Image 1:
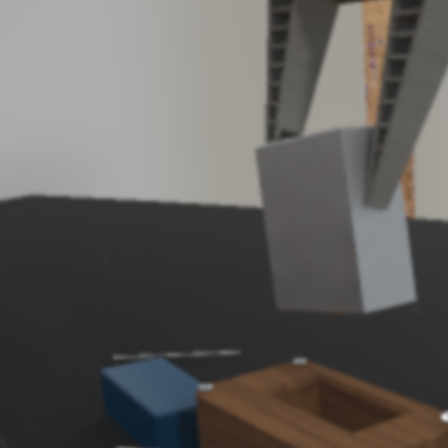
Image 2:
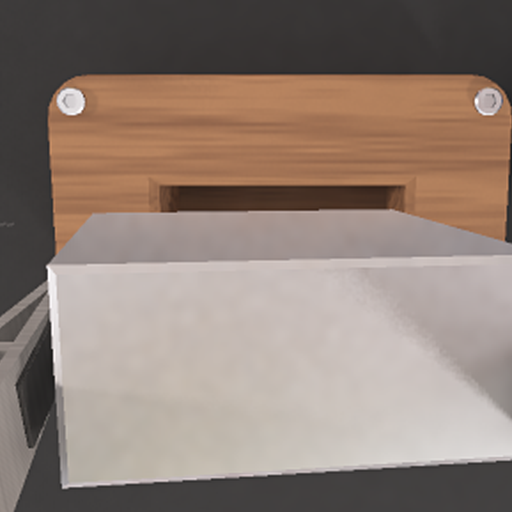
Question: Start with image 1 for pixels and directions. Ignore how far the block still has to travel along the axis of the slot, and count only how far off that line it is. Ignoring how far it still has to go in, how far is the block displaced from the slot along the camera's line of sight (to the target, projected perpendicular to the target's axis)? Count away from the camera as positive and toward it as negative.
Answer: -3.7 mm
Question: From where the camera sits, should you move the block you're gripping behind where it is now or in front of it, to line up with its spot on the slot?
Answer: Behind
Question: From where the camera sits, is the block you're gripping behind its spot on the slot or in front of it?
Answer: In front
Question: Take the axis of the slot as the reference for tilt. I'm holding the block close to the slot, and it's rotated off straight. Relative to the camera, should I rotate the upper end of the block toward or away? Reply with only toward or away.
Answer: toward
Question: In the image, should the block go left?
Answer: Yes
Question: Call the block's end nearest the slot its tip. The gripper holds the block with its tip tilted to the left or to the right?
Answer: The tip is tilted to the right.
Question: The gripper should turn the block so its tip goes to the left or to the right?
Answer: So the tip goes to the left.
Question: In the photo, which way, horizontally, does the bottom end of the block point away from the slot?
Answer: Right
